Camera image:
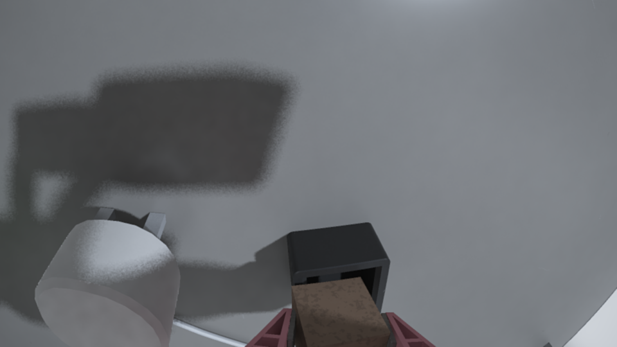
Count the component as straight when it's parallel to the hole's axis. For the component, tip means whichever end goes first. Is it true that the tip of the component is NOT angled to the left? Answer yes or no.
no
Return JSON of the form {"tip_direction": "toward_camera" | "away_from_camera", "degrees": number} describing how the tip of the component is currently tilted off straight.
{"tip_direction": "away_from_camera", "degrees": 6}
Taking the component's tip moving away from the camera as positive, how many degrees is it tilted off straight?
6°
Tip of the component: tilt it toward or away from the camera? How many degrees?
Toward, 6°
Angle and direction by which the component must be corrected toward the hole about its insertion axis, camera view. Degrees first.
4° counterclockwise
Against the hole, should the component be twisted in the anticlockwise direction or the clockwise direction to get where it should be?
anticlockwise
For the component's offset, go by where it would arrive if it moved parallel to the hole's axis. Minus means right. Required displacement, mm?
-7.1 mm
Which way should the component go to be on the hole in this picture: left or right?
right
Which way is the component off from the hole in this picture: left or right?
left
